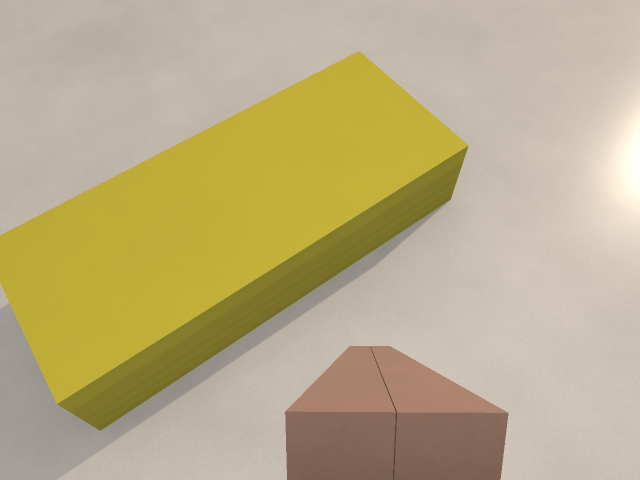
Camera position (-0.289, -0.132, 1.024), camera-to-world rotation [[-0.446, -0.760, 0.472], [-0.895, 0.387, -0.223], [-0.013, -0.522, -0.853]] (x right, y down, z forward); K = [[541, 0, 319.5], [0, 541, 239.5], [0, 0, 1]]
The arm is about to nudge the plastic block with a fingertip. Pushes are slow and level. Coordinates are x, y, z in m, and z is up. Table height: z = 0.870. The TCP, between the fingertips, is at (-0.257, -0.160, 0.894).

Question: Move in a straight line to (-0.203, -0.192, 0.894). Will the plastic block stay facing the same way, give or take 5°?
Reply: No
